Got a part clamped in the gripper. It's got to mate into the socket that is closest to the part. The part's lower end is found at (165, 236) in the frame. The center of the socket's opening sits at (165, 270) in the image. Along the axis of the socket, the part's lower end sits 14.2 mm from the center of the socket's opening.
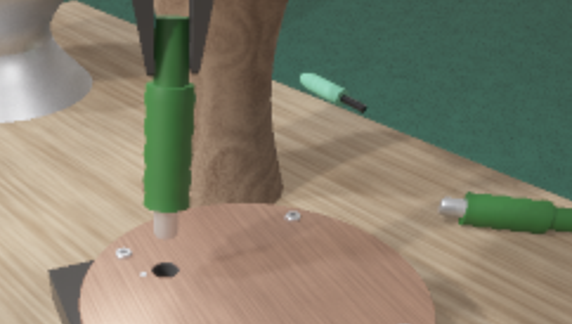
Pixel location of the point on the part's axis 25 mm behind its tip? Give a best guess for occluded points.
(168, 147)
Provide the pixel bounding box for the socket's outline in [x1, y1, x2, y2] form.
[152, 262, 178, 277]
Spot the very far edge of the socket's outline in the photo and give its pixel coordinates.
(165, 262)
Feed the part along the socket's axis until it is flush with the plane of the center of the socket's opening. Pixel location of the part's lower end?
(166, 276)
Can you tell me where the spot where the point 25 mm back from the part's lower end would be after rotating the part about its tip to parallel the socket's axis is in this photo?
(164, 153)
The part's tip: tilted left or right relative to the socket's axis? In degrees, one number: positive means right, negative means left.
-2.3
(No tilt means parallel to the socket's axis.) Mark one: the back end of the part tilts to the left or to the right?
right
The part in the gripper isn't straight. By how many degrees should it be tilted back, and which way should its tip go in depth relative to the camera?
11.3°, tip away from the camera
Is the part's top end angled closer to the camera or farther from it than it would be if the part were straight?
It's angled farther from the camera.
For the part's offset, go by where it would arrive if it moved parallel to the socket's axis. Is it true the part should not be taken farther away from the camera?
No
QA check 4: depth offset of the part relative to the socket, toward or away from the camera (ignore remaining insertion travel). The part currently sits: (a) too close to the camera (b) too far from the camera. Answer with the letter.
a
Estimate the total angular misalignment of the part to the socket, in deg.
11.5
